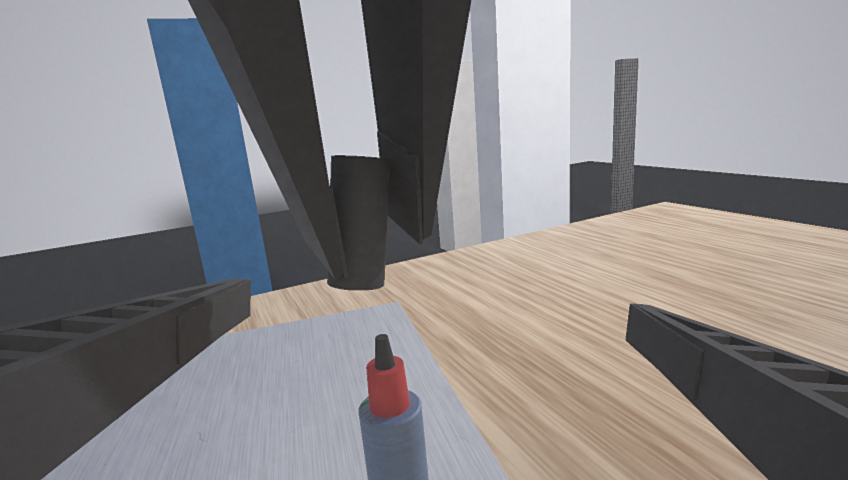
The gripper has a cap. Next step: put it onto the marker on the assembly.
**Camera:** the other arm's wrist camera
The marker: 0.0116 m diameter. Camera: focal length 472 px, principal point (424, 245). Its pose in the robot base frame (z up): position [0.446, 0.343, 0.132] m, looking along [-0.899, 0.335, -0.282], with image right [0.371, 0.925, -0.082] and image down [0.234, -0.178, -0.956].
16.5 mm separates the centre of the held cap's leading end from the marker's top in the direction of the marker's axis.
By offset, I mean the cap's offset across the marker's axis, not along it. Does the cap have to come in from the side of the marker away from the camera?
No
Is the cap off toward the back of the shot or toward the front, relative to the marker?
Toward the front
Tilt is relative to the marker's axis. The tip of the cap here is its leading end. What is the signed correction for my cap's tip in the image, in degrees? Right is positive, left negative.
9.2°
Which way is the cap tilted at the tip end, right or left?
Left
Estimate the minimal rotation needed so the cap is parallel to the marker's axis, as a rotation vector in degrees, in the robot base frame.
[11, 6, 0]
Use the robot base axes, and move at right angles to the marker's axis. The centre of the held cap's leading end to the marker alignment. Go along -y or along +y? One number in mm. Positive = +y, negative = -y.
5.2
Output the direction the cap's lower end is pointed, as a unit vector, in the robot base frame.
[0.11, -0.19, -0.98]
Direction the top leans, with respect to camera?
Away from the camera.
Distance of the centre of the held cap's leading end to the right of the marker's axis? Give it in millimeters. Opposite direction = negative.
-5.0
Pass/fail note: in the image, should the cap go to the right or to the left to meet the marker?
To the right
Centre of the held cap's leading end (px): (356, 284)
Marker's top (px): (381, 336)
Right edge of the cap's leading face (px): (384, 285)
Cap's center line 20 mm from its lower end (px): (358, 207)
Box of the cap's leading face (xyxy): [327, 279, 384, 290]
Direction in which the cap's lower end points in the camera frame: [-0.05, 0.99, 0.12]
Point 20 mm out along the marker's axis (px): (373, 267)
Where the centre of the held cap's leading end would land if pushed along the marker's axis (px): (363, 342)
